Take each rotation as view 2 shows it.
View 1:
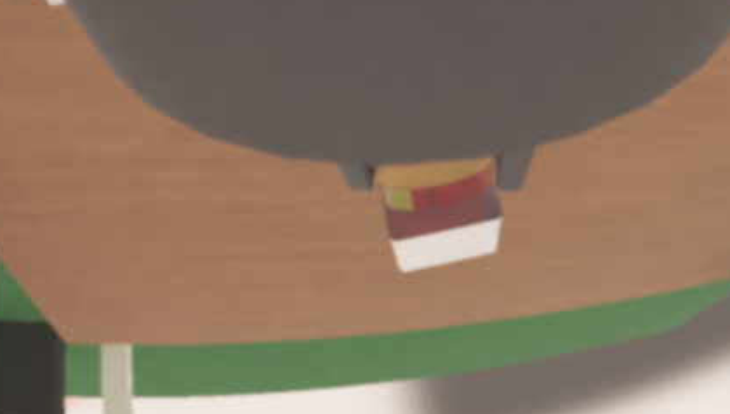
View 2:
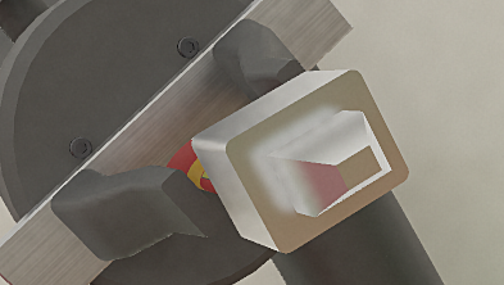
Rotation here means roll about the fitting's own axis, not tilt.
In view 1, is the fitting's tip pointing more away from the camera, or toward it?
Away

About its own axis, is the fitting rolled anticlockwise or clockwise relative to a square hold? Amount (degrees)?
Clockwise, 14°
